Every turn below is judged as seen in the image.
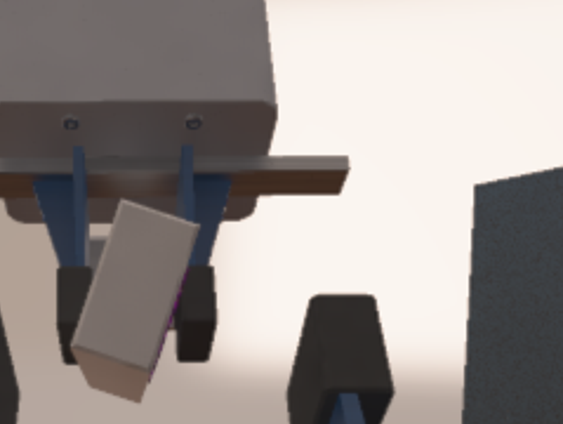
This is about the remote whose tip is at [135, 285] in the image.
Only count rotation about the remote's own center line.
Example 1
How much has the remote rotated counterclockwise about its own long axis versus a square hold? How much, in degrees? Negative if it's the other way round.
-19.5
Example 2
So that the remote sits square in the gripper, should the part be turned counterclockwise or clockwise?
counterclockwise
